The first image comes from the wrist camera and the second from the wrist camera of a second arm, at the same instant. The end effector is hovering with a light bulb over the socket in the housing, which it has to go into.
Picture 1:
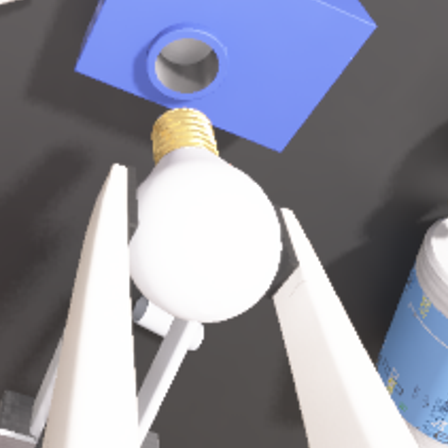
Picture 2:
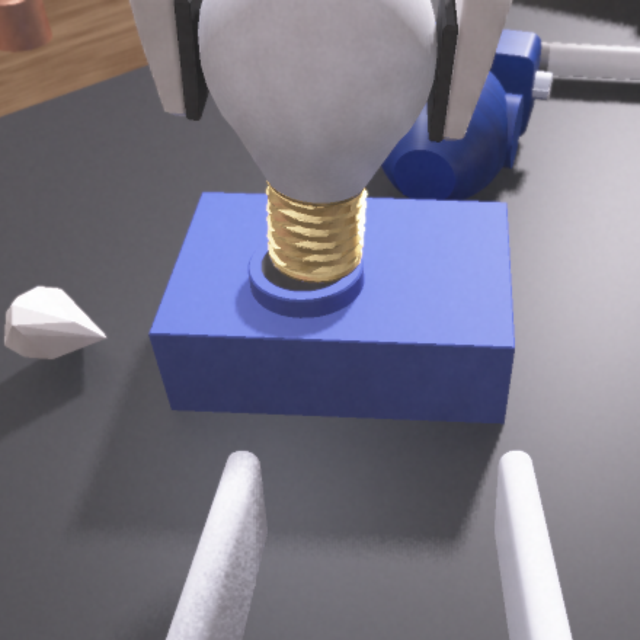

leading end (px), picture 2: (315,256)
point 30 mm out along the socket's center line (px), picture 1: (190,129)

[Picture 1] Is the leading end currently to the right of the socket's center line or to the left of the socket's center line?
left

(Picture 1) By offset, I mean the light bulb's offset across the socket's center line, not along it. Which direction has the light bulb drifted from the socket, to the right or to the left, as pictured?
It has drifted to the left.
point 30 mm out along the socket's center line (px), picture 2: (291,124)
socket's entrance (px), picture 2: (305,263)
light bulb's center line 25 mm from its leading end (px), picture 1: (192,195)
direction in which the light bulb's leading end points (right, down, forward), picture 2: [-0.10, 0.66, 0.75]

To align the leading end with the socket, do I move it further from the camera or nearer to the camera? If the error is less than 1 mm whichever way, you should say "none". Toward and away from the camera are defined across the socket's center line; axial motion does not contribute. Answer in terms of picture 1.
nearer

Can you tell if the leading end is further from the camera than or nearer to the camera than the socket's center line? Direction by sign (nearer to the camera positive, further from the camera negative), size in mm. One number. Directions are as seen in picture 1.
-13.5
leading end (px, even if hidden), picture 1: (181,130)
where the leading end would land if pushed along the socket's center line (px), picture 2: (320,306)
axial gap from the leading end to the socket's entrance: 11.8 mm
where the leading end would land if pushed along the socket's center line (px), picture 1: (180,106)
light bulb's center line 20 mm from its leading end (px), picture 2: (317,156)

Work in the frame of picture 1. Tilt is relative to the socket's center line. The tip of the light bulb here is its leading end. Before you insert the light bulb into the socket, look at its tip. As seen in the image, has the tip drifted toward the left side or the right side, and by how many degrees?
The left side, 4.6 degrees

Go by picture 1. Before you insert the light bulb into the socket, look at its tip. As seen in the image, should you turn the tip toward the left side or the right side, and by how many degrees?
The right side, 4.6 degrees

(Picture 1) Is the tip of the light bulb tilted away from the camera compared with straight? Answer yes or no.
no
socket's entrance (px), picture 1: (186,66)
